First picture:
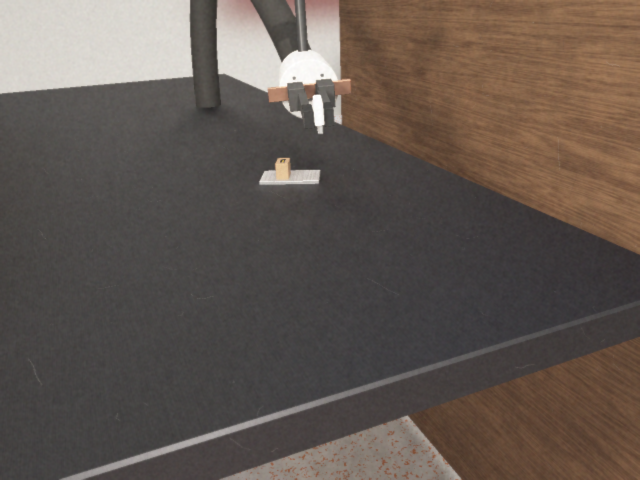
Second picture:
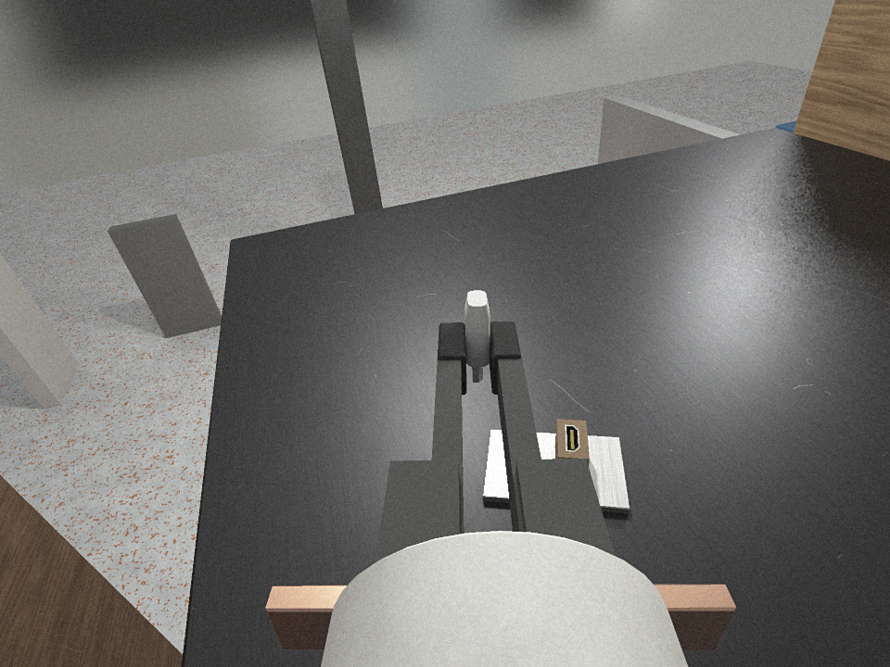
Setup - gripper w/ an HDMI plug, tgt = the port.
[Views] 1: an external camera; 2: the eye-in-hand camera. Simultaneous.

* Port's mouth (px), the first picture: (282, 160)
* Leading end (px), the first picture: (320, 131)
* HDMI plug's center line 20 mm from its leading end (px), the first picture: (318, 113)
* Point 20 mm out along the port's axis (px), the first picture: (281, 142)
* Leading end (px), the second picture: (477, 373)
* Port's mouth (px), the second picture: (572, 438)
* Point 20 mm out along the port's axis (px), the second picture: (575, 407)
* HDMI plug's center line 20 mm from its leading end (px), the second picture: (477, 334)
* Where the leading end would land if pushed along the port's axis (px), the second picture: (480, 423)
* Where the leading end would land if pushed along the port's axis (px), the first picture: (321, 161)
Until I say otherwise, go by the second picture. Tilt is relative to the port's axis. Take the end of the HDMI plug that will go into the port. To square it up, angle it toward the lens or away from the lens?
Away from the lens
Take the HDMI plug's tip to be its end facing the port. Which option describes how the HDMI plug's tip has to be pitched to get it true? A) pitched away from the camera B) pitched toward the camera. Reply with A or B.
A
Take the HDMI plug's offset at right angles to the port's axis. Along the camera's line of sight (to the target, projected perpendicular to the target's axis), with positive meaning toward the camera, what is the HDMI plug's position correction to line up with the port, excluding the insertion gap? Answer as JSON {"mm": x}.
{"mm": 6.5}
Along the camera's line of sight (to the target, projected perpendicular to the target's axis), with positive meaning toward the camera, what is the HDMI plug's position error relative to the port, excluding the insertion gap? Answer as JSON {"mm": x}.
{"mm": -6.5}
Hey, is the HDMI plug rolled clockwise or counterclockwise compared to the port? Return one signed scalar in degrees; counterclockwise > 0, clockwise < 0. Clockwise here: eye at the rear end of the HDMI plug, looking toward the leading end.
9
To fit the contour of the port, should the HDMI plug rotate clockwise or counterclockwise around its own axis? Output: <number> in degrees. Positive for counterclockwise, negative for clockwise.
-9
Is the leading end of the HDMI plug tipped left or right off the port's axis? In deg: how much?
2° left
